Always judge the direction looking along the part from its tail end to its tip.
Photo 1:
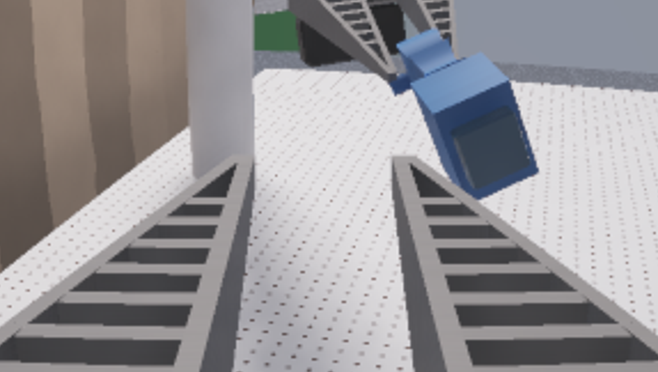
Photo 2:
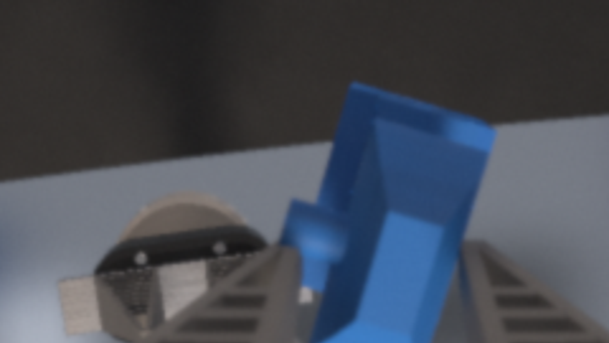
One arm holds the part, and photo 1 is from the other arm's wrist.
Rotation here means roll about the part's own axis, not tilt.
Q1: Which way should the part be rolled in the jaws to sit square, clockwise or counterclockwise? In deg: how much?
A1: 16 deg counterclockwise
